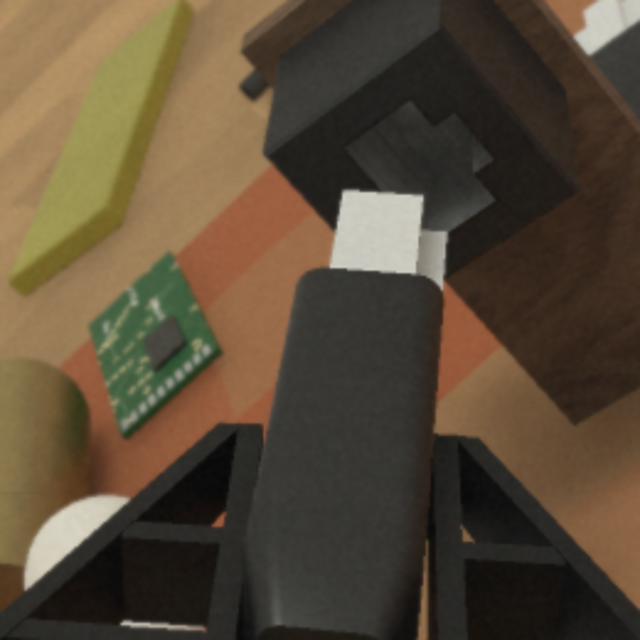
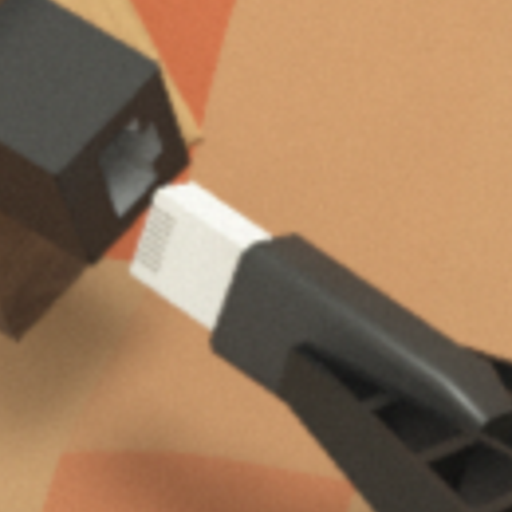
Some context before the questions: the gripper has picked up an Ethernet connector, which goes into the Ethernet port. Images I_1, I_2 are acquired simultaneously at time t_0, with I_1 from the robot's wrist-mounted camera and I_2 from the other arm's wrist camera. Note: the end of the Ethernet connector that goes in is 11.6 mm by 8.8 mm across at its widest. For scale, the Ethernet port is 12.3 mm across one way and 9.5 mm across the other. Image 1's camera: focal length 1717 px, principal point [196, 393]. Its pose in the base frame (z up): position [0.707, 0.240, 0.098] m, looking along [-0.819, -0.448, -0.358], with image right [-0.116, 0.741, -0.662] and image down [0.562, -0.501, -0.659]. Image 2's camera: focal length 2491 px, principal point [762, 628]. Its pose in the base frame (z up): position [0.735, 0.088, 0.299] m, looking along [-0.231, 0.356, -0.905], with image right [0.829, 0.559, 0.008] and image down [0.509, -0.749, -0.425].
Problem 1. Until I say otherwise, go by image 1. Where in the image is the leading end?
[379, 251]
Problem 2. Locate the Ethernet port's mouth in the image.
[420, 174]
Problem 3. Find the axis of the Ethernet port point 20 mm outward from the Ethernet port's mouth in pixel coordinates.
[418, 290]
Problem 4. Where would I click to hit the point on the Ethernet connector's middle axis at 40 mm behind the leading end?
[337, 567]
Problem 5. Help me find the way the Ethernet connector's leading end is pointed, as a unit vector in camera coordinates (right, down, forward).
[0.15, -0.59, 0.79]
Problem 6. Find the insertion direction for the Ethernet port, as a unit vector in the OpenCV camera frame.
[0.12, -0.56, 0.82]
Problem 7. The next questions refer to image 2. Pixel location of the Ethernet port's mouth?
[127, 168]
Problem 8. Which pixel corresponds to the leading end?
[160, 226]
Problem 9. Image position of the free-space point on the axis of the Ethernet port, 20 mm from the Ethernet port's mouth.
[253, 244]
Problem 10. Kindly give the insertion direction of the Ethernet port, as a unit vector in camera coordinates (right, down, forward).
[-0.83, -0.51, 0.23]
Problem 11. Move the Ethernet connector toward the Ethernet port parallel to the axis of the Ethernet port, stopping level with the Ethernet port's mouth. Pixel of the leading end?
[104, 192]
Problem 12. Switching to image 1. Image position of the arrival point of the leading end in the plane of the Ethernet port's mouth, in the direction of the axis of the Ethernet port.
[382, 202]
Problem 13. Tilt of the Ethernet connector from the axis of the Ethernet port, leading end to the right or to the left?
Right
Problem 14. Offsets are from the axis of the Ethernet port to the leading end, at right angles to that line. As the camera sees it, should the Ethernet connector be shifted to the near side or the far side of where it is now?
the near side
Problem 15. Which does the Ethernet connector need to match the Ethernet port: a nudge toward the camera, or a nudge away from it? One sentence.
It needs a nudge toward the camera.
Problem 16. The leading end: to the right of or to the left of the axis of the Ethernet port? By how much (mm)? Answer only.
Left, 3.2 mm
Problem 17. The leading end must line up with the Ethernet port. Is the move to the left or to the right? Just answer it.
Right
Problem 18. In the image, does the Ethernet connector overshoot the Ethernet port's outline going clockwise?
Yes.
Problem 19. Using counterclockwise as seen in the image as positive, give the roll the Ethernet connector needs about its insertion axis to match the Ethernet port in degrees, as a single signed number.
41.5
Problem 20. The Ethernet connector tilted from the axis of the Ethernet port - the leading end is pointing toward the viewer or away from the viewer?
Toward
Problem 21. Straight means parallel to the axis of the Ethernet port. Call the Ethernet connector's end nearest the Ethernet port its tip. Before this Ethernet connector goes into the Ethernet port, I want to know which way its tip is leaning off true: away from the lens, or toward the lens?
Toward the lens
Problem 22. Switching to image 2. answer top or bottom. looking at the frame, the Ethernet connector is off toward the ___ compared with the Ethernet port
bottom
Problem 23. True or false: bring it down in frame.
False
